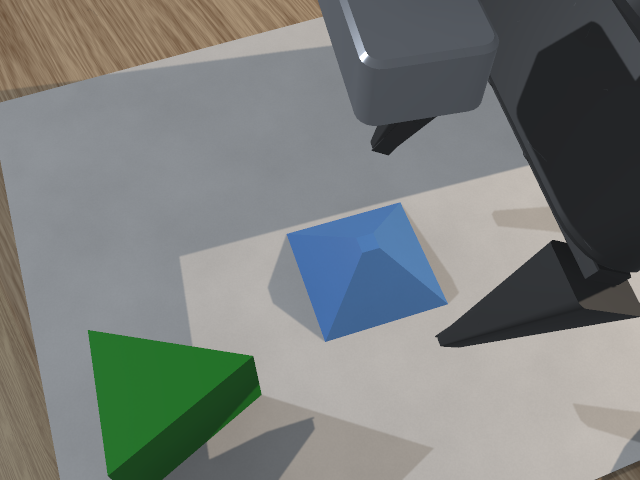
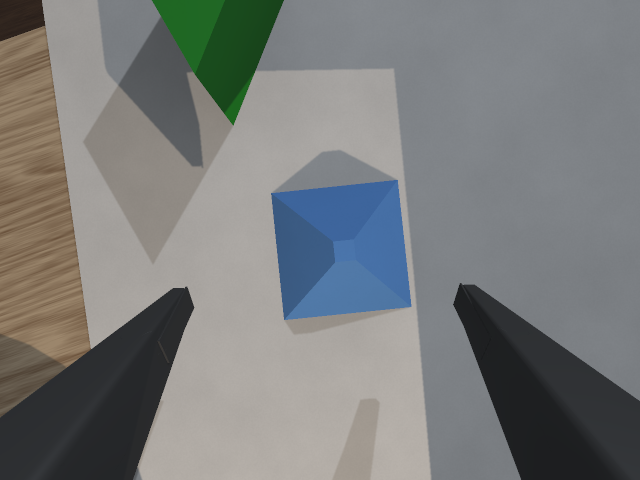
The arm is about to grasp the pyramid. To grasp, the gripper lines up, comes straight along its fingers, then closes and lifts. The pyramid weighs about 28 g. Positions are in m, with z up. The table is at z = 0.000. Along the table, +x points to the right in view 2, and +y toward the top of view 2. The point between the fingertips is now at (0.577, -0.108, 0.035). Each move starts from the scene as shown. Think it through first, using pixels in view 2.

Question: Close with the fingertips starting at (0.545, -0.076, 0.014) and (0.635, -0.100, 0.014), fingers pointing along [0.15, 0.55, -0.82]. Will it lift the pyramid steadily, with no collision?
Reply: Open fingertips: (247, 212) and (461, 268)
Their height above the table: 0.014 m
Way in: clear.
The fingers overlap it by 0.014 m from their tips.
They meet a corner or a slope.
That's too steep for friction to hold.
Answer: No

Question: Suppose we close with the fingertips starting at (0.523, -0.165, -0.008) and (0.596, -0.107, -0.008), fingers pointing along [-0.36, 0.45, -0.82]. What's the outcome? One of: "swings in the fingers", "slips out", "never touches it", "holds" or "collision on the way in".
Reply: Open fingertips: (213, 398) and (362, 279)
Their height above the table: -0.008 m
Way in: a finger hits the pyramid at (381, 291).
Answer: collision on the way in

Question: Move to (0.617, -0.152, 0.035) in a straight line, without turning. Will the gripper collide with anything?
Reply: Path of the gripper's tip: (323, 295) to (437, 421)
Height above the table: 0.035 m to 0.035 m
Nothing is in the way.
Answer: No.
